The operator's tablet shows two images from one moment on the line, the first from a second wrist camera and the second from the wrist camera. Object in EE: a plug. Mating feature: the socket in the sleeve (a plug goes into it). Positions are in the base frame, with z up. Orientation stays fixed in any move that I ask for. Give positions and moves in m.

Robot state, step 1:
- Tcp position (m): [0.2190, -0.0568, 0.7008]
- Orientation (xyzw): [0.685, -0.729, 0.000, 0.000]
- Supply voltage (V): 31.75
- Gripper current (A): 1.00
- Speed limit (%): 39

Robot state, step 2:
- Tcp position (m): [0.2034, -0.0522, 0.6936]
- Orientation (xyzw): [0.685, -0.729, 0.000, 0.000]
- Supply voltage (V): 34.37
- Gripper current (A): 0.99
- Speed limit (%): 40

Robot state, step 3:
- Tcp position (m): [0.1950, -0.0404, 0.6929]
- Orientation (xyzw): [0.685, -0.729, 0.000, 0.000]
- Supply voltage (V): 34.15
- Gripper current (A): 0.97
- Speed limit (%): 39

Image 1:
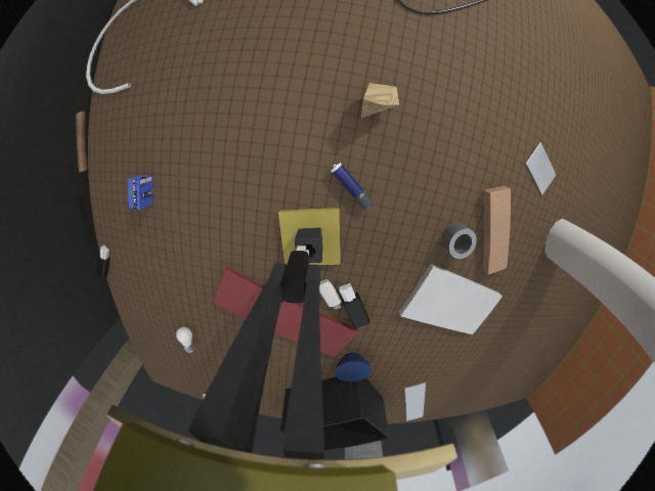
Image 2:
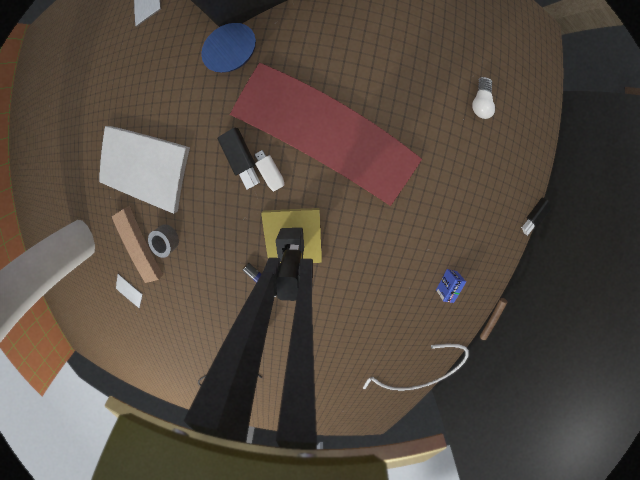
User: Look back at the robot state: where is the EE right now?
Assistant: [0.1950, -0.0404, 0.6929]
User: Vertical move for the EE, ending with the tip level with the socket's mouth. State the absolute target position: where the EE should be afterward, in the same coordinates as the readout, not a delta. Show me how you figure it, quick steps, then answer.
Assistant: Now at [0.1950, -0.0404, 0.6929]
Move by [0.0000, 0.0000, -0.0014]
x: 0.1950 + 0.0000 = 0.1950
y: -0.0404 + 0.0000 = -0.0404
z: 0.6929 - 0.0014 = 0.6915
=> [0.1950, -0.0404, 0.6915]
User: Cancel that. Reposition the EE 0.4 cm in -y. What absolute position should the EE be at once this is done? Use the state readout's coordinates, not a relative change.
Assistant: [0.1950, -0.0444, 0.6929]
